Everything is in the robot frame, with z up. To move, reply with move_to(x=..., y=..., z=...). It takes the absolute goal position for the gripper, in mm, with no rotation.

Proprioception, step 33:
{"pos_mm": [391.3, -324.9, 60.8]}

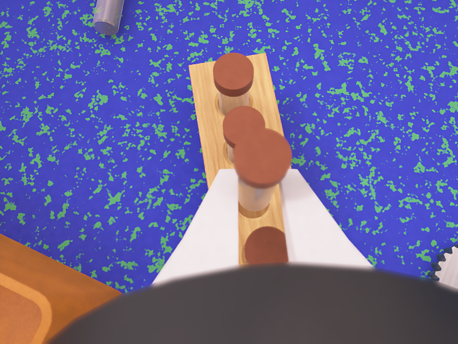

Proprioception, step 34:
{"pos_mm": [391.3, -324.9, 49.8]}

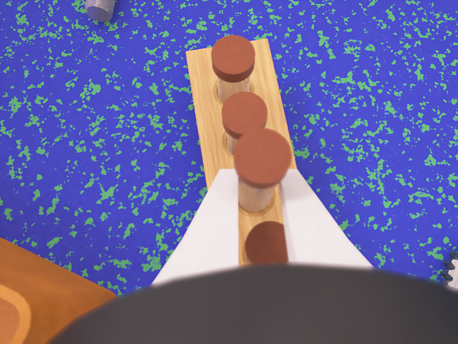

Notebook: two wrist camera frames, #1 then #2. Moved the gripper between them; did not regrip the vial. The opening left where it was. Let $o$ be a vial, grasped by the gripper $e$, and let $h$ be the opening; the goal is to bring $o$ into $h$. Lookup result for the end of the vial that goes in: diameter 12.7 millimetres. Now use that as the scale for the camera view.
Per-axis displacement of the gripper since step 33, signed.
[0.0, 0.0, -11.0]
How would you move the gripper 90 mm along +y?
move_to(x=391.3, y=-234.9, z=49.8)
